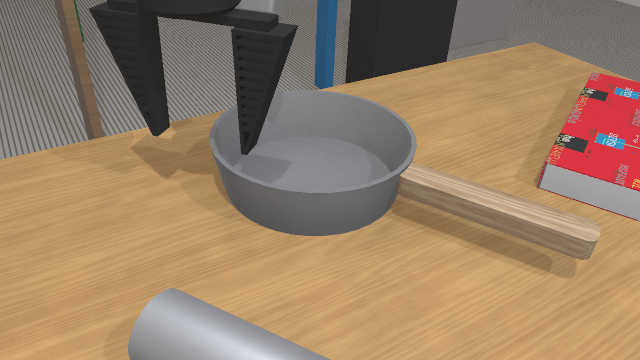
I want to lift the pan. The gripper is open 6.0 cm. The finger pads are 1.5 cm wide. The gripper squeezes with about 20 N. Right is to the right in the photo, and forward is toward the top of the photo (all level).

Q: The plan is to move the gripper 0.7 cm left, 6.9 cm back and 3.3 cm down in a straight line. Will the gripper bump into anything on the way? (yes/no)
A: yes
